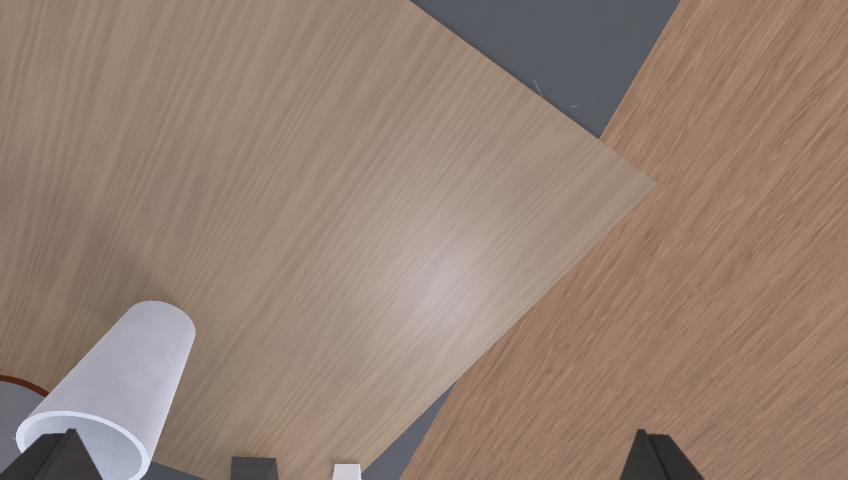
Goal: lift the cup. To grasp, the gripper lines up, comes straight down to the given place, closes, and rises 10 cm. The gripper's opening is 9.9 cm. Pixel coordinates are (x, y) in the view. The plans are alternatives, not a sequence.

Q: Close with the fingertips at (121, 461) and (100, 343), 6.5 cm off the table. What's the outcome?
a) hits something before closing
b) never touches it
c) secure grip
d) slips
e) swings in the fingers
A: c

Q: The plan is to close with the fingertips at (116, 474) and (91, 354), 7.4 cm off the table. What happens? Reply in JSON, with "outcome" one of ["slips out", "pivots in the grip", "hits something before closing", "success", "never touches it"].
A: {"outcome": "success"}

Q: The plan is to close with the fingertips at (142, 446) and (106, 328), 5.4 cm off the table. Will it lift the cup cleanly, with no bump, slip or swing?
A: Yes.

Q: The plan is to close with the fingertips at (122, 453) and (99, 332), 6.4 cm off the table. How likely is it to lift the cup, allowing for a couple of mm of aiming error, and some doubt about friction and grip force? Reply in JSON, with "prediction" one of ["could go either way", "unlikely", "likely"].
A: {"prediction": "likely"}
